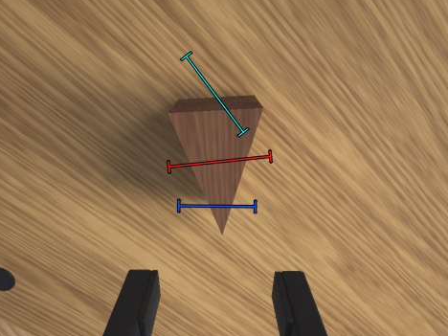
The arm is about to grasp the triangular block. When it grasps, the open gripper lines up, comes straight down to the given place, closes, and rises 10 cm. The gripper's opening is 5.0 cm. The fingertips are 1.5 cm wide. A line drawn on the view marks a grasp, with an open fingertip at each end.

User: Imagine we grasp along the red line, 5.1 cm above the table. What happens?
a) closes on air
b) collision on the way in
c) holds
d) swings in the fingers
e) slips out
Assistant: a
